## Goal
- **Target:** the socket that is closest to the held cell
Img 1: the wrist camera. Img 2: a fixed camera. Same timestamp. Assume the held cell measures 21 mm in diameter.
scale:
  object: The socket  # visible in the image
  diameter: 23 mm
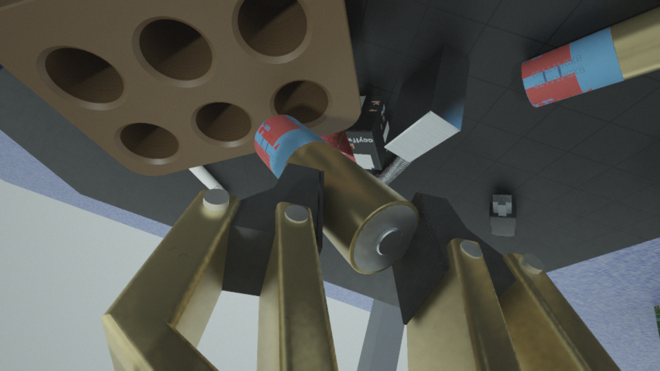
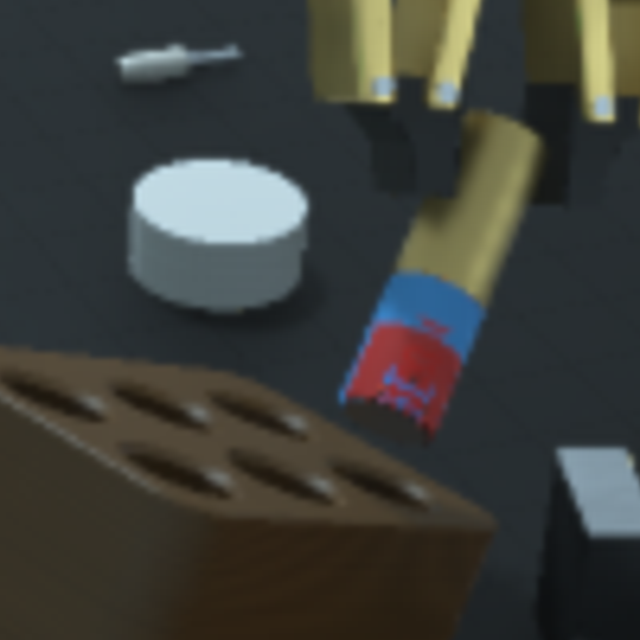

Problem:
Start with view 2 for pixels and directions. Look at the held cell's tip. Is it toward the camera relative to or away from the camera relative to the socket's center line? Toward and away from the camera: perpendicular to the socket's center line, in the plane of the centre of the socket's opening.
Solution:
toward
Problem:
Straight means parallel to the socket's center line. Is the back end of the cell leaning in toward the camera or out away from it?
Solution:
away
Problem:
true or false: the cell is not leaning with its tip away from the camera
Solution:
true
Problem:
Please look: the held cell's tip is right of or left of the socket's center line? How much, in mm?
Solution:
left, 4.4 mm
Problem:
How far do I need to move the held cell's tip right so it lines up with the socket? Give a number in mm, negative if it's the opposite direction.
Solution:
4.4
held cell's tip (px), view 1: (279, 139)
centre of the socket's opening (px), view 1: (301, 106)
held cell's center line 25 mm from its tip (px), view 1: (306, 164)
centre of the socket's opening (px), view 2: (382, 483)
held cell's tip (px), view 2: (384, 421)
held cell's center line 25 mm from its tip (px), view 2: (427, 317)
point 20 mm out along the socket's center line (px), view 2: (417, 396)
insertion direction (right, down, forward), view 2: [-0.36, 0.92, 0.14]
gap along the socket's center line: 14.4 mm
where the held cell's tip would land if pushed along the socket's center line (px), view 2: (359, 485)
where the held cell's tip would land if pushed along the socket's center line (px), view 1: (278, 115)
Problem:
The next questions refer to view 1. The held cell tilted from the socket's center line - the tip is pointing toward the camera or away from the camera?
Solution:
away
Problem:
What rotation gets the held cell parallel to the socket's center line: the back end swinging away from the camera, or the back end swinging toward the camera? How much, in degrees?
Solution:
away, 23 degrees
